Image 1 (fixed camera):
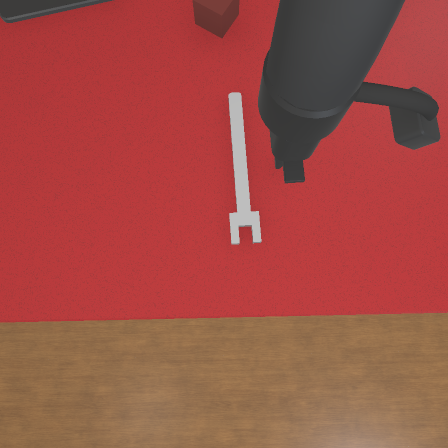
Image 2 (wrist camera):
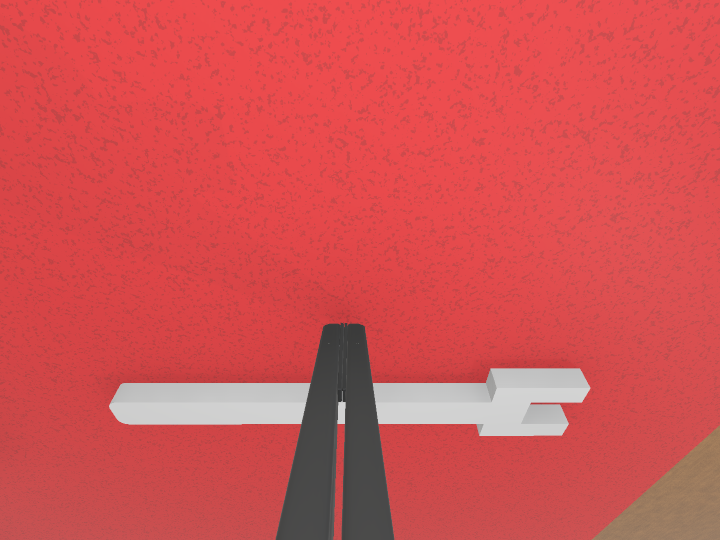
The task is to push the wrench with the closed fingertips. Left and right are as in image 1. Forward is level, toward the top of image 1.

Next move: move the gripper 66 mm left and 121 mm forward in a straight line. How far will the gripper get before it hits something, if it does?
About 72 mm
